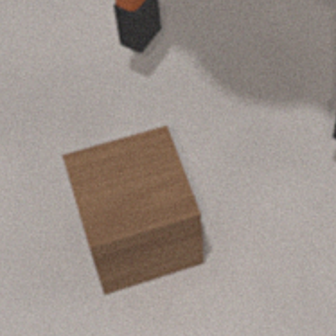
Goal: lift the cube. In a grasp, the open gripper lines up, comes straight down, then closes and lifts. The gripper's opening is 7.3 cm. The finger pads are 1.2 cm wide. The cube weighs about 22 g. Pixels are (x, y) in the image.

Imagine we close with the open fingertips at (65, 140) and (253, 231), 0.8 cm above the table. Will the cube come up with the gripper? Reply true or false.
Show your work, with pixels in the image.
Way in: clear.
The fingers overlap it by 2.5 cm from their tips.
They meet a corner or a slope.
That's too steep for friction to hold.
Answer: false
